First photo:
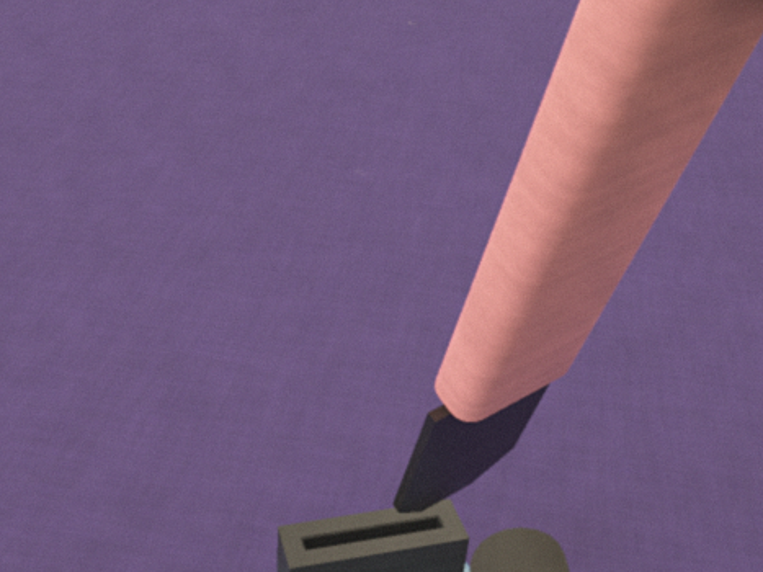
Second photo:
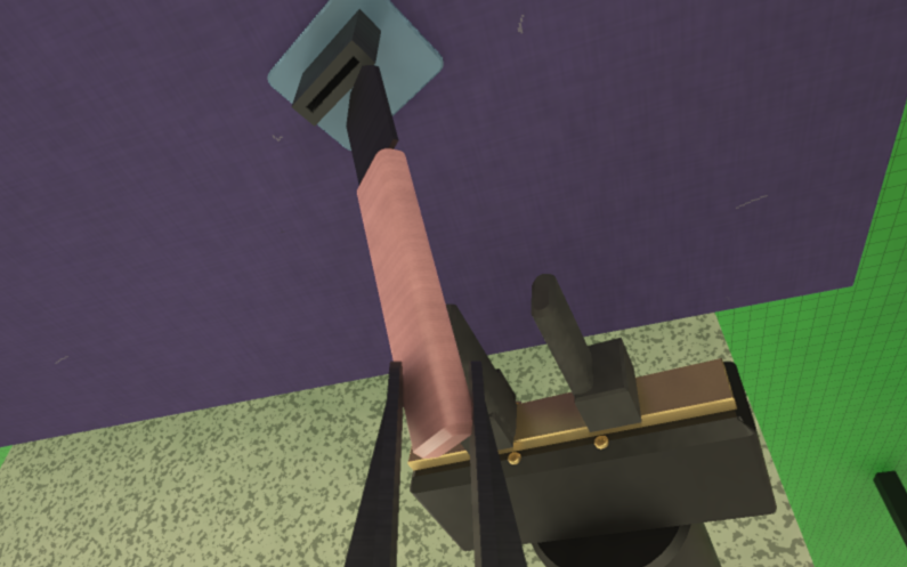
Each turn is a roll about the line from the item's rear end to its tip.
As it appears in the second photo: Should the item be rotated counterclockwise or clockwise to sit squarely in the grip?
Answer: counterclockwise

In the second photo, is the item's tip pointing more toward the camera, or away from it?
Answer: away

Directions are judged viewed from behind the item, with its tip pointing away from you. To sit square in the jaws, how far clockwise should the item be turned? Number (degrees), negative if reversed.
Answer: -28
